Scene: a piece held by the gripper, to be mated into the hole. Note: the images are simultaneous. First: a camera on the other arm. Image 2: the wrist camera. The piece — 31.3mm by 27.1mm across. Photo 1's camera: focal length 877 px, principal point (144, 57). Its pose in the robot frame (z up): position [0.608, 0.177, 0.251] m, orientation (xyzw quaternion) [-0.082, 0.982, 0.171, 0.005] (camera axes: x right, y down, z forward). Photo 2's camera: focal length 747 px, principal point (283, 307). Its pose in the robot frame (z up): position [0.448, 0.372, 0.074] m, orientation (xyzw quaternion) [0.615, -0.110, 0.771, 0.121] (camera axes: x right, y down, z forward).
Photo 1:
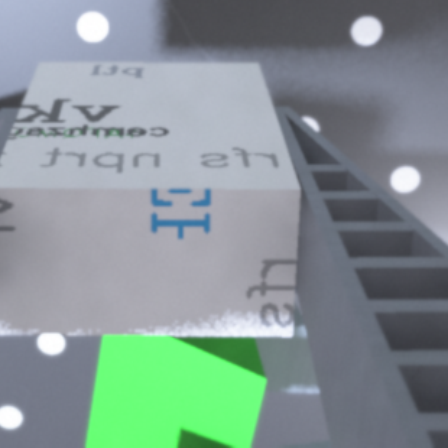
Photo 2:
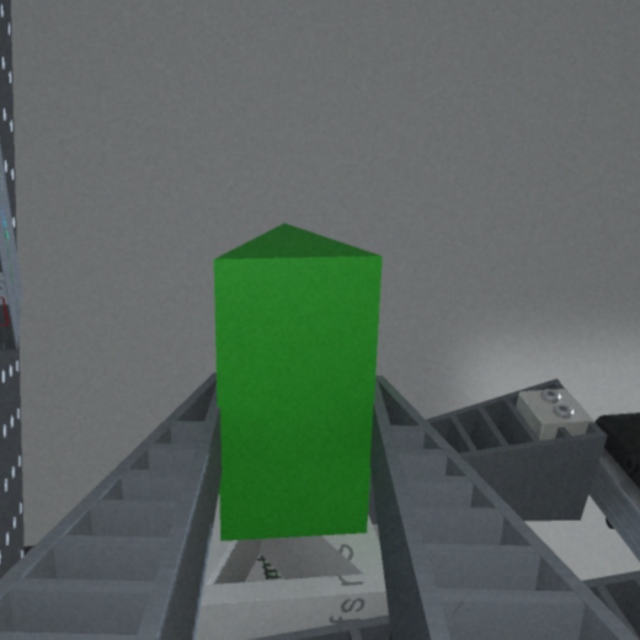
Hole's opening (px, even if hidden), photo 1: (185, 257)
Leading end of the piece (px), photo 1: (202, 315)
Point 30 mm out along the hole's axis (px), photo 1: (184, 392)
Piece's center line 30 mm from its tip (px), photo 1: (178, 435)
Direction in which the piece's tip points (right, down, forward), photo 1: [0.14, -0.91, -0.38]
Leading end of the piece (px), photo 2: (290, 511)
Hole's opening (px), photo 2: (282, 542)
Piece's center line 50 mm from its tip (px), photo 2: (292, 301)
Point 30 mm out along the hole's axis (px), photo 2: (297, 440)
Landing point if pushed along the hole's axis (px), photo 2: (283, 553)
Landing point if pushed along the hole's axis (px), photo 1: (204, 256)
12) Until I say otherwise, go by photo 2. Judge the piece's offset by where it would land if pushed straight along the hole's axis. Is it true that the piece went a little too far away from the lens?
No
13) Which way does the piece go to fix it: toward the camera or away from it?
Away from the camera, 3.3 mm.
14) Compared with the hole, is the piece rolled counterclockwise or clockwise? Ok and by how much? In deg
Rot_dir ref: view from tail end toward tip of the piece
Clockwise, 5°
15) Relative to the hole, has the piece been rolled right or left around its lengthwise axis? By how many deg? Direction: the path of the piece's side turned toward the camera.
Left, 5°
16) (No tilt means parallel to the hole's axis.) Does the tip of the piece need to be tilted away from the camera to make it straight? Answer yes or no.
yes
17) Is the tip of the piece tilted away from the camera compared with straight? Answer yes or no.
no
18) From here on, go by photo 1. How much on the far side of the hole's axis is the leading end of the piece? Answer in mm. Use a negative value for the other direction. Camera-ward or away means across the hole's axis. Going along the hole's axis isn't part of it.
0.4
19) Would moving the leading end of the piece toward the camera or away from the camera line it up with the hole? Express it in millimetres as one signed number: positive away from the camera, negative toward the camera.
-0.4
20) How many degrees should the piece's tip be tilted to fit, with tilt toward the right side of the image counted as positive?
-9°
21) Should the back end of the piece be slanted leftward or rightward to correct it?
It should be slanted rightward.
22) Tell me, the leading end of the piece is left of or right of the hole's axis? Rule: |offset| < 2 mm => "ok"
Right
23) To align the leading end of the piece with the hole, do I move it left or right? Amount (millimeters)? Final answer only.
Left, 3.3 mm
